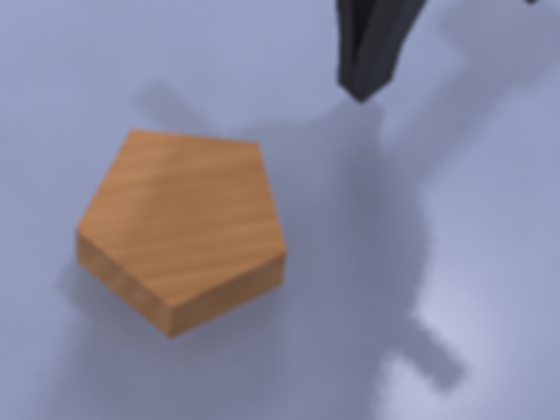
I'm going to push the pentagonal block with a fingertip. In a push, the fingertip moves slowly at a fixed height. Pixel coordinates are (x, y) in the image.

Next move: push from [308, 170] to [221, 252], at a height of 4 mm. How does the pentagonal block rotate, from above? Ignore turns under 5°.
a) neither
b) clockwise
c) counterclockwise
b
